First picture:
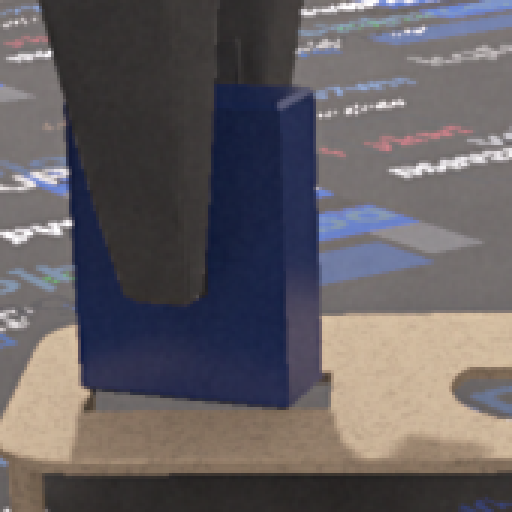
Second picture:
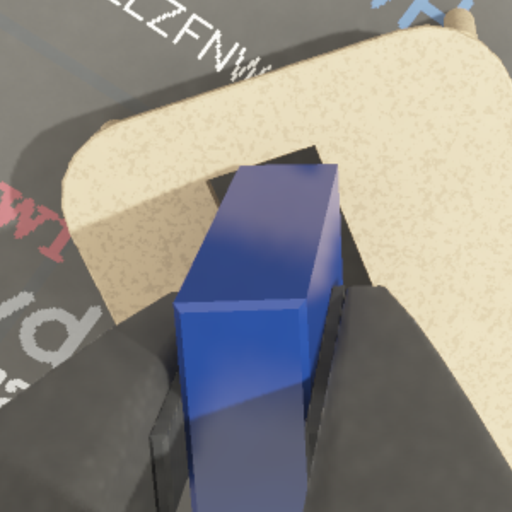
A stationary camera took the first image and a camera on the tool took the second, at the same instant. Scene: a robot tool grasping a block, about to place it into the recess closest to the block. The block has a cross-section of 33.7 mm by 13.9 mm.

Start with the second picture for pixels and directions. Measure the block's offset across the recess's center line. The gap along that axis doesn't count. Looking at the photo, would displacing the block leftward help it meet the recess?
No
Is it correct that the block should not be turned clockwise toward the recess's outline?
Yes
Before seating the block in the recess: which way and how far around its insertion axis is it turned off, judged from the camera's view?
clockwise 19°
